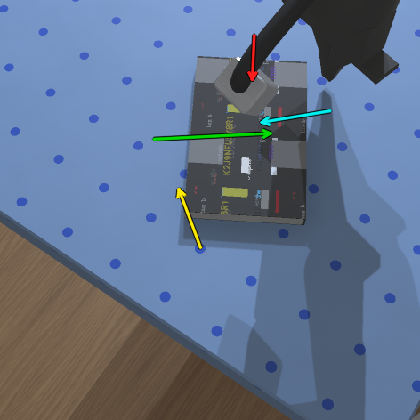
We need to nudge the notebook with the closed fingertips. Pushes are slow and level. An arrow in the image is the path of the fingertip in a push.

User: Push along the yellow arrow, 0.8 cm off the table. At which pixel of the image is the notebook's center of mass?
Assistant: [248, 136]

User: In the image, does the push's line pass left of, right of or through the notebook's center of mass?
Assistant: Left of it

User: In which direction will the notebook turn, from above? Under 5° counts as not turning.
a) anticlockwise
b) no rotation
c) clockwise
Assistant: c
